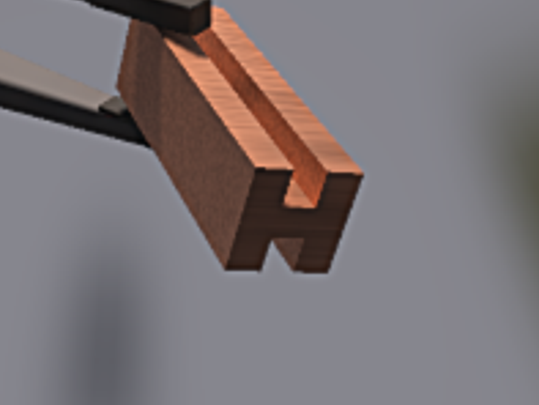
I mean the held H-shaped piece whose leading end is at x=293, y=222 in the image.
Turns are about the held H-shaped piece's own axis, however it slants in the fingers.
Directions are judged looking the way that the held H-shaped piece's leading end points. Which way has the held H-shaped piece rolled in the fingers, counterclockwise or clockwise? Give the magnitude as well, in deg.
counterclockwise, 16°
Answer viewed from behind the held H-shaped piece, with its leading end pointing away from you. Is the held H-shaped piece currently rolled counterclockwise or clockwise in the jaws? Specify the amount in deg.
counterclockwise, 16°
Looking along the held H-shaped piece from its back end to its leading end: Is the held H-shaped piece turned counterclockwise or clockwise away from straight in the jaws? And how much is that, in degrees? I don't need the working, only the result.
counterclockwise, 16°
